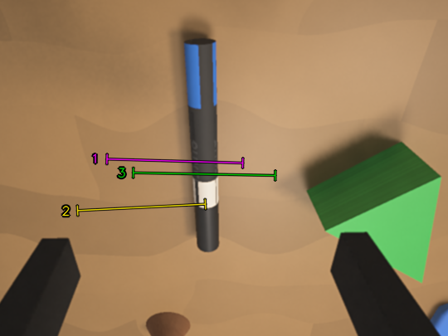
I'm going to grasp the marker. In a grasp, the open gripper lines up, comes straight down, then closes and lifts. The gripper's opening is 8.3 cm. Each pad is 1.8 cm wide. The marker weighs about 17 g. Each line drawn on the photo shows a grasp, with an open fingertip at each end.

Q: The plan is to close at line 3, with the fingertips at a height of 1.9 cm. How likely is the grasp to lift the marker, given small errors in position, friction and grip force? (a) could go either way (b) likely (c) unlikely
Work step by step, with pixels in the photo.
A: Open fingertips: (133, 172) and (275, 175)
Way in: clear.
Between the pads: nothing. They close 0.3 cm short of it.
Answer: c
